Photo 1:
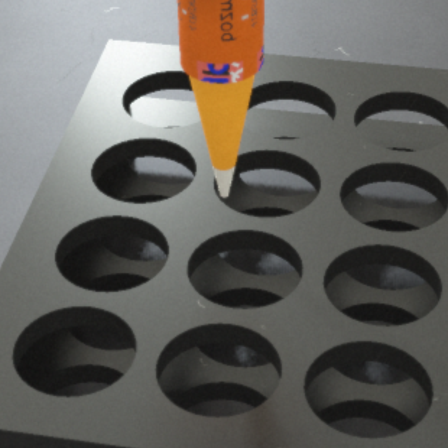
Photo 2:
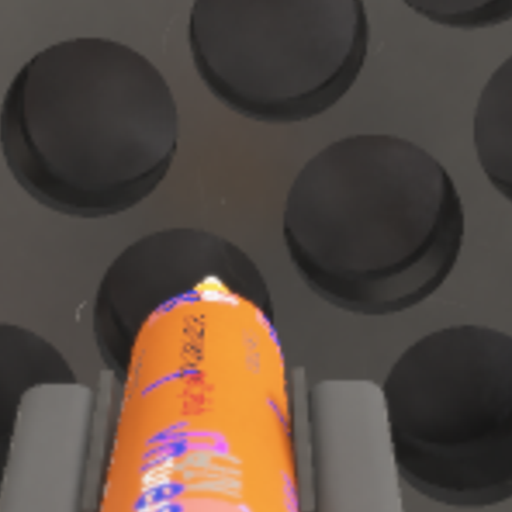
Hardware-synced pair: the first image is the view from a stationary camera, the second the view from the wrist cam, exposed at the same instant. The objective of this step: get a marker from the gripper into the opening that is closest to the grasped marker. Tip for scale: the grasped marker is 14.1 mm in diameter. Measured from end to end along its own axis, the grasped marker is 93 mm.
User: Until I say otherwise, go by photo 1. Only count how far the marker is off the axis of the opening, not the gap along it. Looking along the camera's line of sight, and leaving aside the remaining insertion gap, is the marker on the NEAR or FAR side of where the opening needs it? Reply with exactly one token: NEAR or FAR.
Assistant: FAR
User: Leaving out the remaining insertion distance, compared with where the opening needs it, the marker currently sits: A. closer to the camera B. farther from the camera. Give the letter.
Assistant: B
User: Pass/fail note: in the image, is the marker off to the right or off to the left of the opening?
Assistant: Off to the left
